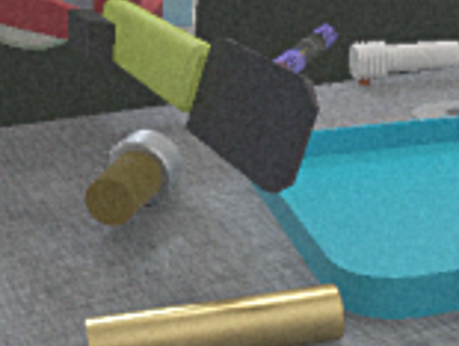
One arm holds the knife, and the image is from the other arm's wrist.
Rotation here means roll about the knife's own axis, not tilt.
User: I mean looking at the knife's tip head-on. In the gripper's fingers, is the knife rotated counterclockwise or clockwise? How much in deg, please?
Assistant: 12° clockwise
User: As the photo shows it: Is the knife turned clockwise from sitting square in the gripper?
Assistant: yes
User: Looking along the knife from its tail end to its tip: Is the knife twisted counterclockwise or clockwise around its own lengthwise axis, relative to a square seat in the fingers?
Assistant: counterclockwise
